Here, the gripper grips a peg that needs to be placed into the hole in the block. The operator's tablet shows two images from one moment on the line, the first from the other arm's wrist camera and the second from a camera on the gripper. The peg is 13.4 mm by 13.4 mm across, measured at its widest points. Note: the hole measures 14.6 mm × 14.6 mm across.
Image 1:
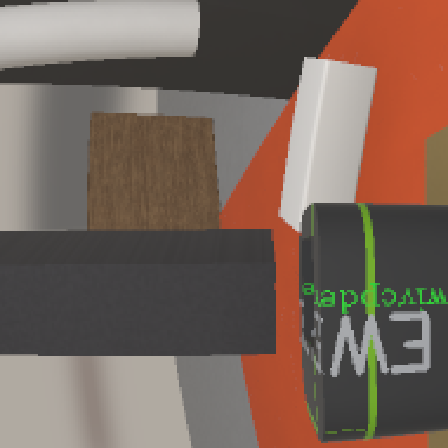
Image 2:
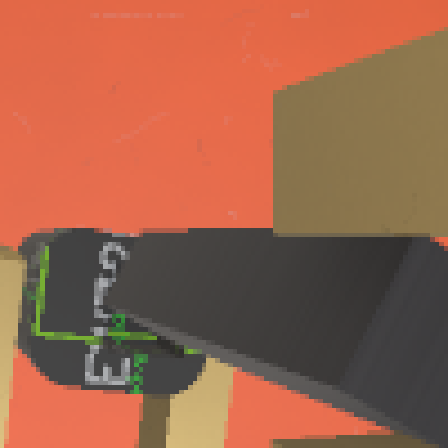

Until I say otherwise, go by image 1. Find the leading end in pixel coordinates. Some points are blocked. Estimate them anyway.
(273, 288)

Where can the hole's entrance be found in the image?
(307, 290)

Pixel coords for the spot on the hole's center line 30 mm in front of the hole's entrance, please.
(94, 293)

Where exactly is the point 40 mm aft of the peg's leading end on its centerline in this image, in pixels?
(15, 290)

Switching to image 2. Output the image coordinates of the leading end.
(157, 286)

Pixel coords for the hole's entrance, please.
(147, 310)

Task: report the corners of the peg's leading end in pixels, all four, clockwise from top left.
(142, 229), (211, 270), (172, 342), (102, 303)

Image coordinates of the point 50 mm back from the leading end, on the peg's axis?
(260, 308)

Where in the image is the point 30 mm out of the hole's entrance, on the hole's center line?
(196, 326)

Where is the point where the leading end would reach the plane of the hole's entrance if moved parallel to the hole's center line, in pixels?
(151, 285)

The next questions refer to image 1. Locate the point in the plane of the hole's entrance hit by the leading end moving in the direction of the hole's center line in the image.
(304, 288)

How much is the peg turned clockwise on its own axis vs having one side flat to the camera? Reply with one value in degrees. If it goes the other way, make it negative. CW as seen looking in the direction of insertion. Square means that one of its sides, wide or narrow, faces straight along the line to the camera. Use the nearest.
25

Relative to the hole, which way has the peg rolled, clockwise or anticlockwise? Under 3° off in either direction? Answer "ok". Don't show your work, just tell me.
Clockwise

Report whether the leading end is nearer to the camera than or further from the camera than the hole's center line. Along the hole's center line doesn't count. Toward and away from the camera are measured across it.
Further

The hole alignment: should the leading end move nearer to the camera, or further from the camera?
Nearer

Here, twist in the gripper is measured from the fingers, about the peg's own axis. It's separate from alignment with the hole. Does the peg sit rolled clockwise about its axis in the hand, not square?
Yes
